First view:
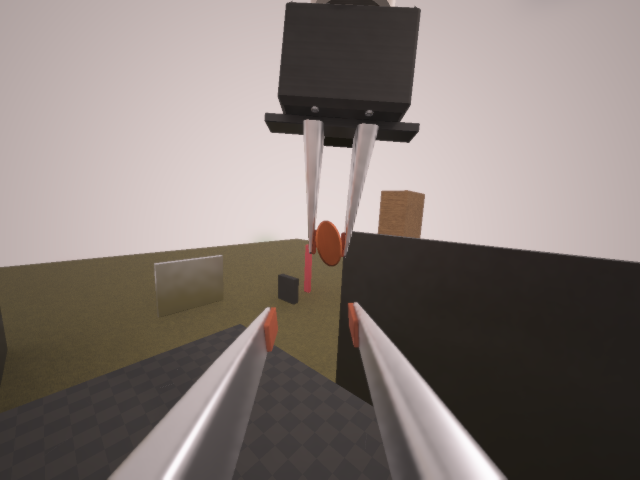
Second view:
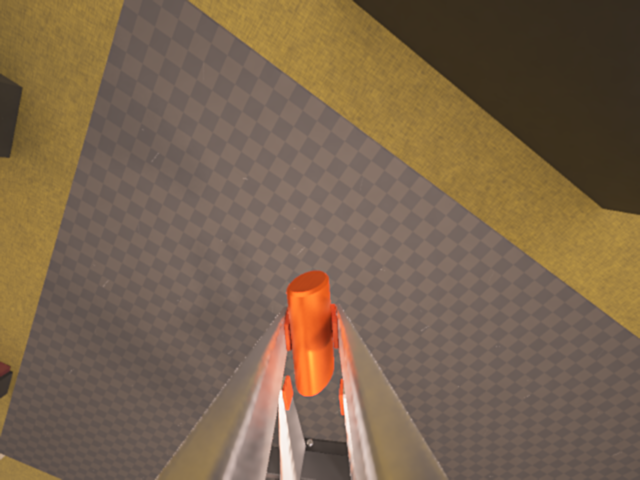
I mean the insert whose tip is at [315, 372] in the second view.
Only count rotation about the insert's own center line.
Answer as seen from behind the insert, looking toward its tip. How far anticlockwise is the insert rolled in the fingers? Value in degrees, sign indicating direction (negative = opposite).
-16.0
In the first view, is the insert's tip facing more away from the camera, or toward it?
toward
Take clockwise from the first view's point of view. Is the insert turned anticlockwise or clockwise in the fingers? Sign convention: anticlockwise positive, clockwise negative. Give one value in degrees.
16.0
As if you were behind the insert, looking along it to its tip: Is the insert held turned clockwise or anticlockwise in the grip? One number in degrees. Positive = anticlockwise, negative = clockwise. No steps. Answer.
-16.0
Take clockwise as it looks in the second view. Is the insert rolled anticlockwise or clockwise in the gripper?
clockwise
